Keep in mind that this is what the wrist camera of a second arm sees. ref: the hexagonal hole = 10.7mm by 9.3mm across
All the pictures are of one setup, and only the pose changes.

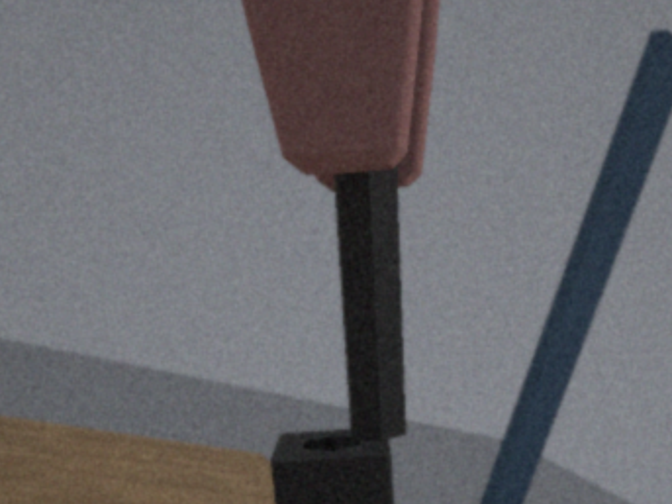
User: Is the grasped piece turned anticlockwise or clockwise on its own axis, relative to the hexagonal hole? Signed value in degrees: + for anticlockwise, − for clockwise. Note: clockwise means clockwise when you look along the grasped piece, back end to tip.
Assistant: 5
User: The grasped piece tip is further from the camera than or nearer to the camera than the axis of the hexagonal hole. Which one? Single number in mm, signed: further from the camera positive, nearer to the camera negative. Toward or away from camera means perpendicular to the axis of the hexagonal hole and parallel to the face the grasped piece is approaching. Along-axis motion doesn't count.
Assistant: 3.4
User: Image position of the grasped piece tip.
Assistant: (377, 431)
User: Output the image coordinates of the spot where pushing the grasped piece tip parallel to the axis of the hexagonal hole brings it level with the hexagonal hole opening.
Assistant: (378, 435)

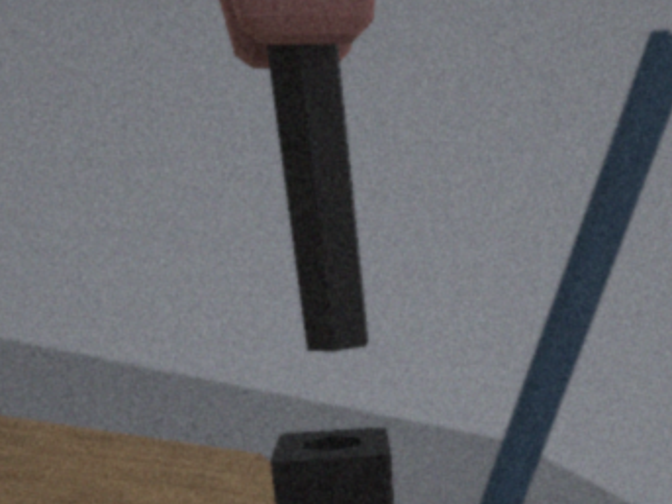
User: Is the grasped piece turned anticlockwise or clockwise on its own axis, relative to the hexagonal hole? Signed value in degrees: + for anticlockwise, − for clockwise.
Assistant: -5
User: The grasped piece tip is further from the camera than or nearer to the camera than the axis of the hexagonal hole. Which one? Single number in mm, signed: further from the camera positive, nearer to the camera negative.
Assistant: -5.4
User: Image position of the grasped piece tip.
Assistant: (338, 346)
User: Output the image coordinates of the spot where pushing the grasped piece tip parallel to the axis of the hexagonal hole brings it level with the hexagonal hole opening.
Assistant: (346, 450)

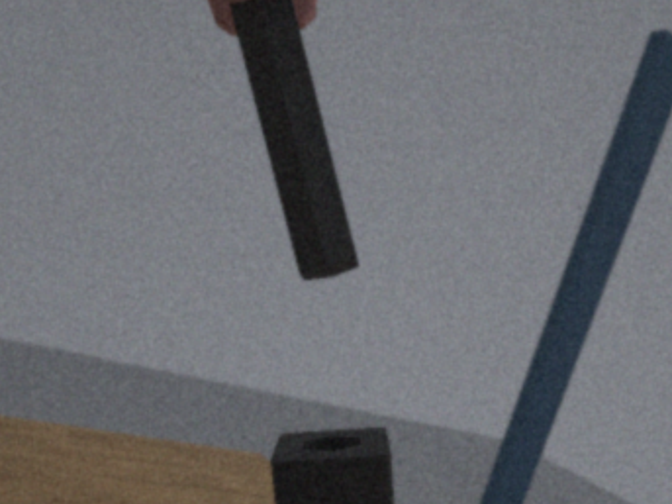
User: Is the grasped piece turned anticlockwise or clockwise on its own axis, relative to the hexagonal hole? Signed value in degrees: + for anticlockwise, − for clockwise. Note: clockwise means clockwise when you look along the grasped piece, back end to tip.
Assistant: -3
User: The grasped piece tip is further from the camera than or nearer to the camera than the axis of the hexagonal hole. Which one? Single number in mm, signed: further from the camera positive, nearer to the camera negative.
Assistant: -0.8
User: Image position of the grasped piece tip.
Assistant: (330, 270)
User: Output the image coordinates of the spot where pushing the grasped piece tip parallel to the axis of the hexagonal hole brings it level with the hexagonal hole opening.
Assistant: (343, 443)

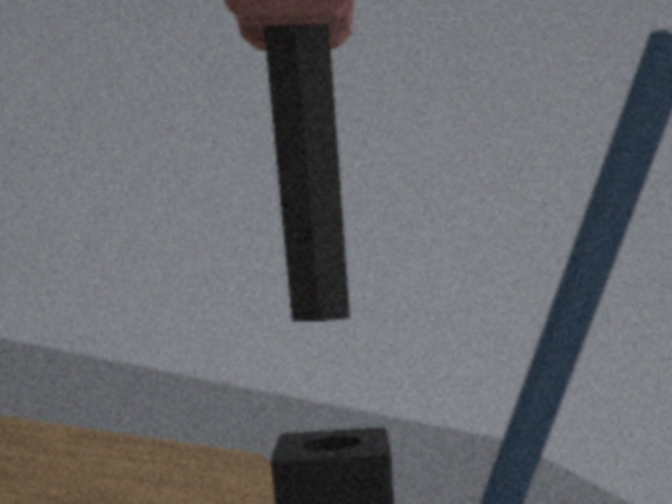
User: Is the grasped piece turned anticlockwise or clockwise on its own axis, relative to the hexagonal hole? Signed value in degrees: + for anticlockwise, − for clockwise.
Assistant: 0
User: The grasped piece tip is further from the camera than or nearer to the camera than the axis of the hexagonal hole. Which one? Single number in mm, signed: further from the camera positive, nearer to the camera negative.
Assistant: 0.0
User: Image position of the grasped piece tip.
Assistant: (321, 318)
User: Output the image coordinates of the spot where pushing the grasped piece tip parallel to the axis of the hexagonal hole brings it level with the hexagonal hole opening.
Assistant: (332, 443)

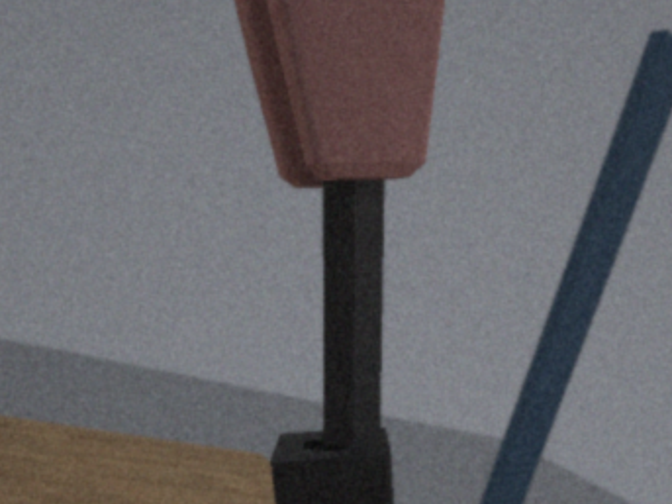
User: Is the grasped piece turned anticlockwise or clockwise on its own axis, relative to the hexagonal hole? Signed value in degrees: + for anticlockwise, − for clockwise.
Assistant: 3
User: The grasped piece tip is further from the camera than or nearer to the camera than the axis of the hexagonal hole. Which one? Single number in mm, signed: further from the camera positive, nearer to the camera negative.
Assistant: -2.1
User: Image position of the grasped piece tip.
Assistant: (351, 441)
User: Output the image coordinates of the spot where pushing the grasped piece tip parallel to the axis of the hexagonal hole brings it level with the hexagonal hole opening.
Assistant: (351, 445)

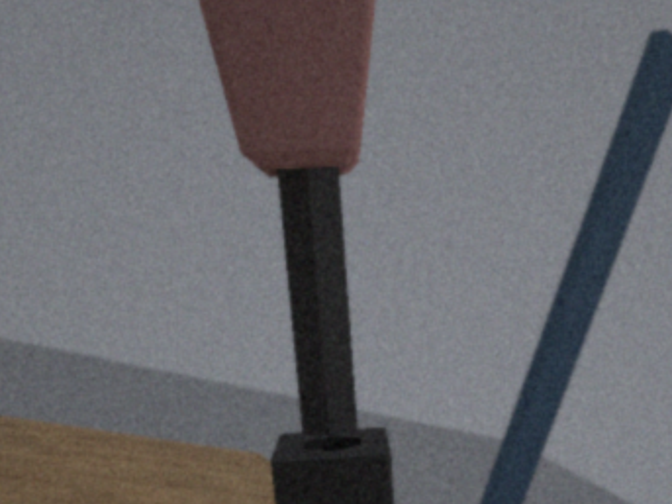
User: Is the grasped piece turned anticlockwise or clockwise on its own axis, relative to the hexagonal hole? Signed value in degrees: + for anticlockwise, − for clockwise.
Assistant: 0
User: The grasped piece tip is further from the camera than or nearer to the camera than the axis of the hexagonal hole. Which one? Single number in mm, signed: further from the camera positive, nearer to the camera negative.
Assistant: 0.1
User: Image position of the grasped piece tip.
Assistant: (330, 429)
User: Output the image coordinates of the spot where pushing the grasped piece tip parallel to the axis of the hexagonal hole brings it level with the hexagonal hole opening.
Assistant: (331, 443)

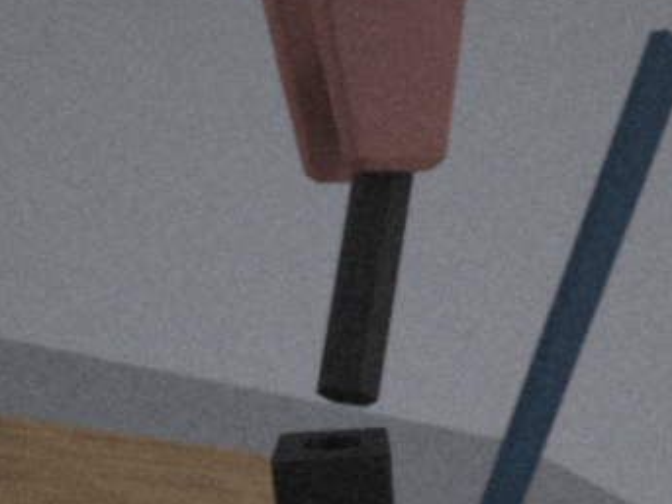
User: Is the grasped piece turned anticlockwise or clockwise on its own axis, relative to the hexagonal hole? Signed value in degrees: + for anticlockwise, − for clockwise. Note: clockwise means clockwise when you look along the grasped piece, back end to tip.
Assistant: 20
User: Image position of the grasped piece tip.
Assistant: (346, 397)
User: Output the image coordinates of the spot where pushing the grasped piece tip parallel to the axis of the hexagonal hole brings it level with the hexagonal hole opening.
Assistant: (350, 442)

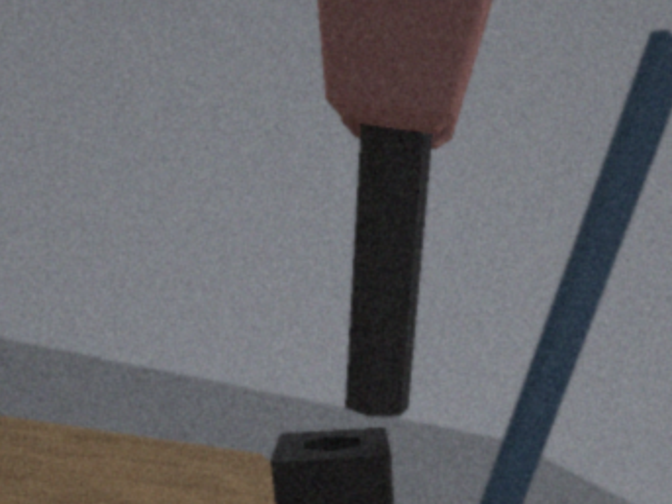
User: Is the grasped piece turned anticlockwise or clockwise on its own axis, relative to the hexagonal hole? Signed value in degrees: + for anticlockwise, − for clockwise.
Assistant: -19
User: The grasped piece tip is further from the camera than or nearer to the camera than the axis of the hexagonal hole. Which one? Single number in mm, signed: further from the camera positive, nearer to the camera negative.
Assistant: -4.5
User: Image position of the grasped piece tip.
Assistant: (377, 408)
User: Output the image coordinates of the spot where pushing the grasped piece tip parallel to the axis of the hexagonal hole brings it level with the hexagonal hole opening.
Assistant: (379, 446)
